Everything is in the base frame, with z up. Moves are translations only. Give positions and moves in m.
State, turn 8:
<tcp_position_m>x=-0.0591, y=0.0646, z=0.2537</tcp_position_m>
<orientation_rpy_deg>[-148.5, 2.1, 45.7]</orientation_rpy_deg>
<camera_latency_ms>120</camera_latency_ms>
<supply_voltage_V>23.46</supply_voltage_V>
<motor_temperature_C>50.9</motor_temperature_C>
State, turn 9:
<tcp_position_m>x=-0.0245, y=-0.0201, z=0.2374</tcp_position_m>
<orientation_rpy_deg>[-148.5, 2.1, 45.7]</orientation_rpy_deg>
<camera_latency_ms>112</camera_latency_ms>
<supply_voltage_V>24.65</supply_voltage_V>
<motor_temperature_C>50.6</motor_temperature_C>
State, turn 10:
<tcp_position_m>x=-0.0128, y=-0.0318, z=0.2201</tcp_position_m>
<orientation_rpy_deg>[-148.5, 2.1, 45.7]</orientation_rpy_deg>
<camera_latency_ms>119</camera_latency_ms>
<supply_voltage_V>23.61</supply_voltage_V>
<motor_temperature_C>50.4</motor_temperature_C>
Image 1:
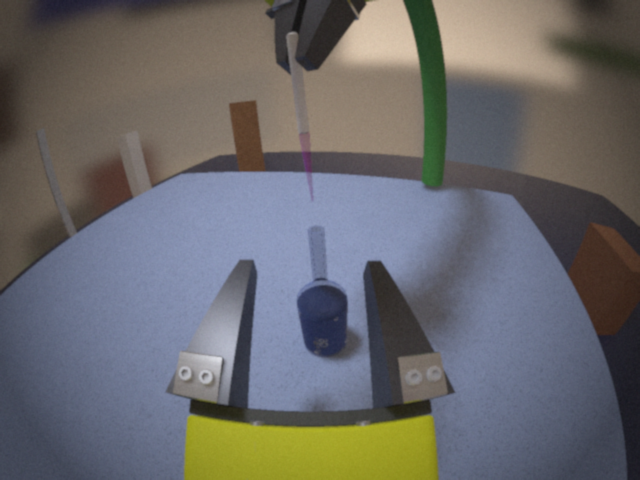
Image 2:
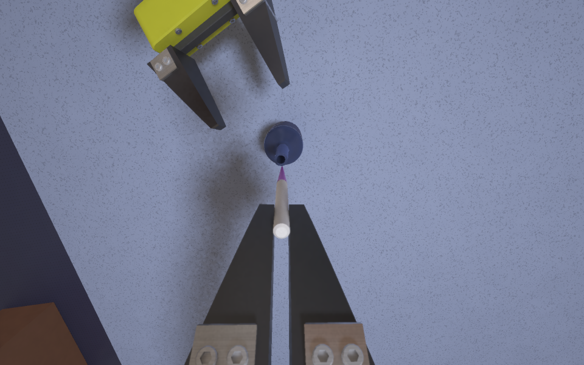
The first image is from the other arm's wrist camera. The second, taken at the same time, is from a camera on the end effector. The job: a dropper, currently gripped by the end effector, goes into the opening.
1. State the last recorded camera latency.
119 ms

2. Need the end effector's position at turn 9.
x=-0.0245, y=-0.0201, z=0.2374
